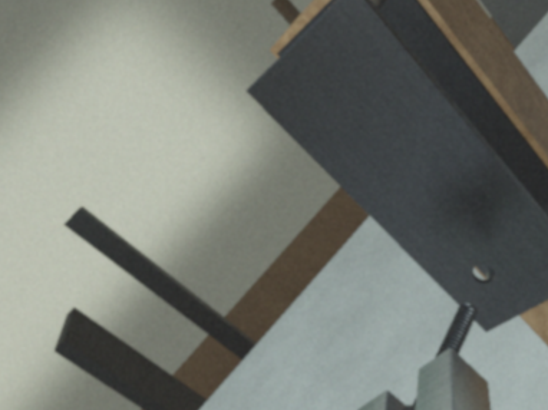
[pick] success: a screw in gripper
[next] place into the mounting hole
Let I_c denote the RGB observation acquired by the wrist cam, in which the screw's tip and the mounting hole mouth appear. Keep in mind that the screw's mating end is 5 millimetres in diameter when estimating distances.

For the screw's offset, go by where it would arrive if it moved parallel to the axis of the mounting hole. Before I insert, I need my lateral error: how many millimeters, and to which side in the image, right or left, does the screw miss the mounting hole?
2.2 mm, left
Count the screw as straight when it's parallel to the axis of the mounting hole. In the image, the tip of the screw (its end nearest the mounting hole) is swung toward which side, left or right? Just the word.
right
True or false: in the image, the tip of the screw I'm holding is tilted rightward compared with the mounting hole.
True
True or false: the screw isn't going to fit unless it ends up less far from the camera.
False
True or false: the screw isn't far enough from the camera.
True
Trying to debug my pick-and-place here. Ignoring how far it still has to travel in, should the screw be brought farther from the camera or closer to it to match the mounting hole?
Farther
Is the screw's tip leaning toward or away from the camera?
It's leaning toward the camera.
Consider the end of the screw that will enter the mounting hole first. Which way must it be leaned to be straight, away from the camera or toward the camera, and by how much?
Away from the camera, 13°
